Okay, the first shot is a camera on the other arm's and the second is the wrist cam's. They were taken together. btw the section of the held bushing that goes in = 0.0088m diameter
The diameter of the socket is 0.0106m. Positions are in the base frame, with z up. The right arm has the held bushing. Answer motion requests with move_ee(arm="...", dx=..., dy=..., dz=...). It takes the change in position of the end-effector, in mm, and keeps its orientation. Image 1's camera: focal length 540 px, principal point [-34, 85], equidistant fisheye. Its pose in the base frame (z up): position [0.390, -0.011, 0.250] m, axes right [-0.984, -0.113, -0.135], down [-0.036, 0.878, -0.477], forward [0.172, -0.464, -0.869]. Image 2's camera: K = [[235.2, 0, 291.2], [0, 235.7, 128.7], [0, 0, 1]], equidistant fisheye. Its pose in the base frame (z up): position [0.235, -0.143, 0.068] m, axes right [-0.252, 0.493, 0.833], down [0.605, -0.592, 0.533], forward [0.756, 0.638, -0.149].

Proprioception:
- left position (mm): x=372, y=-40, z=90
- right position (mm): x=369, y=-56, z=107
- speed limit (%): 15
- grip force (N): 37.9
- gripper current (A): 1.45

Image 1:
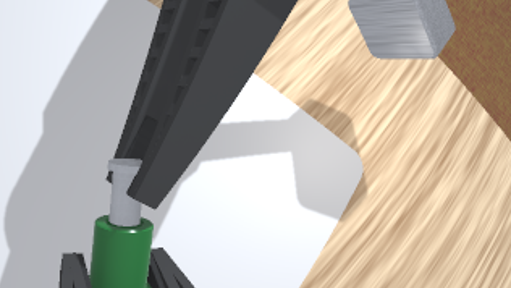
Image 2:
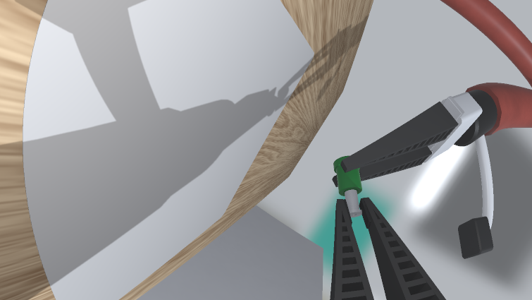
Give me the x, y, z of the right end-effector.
x=369, y=-56, z=107
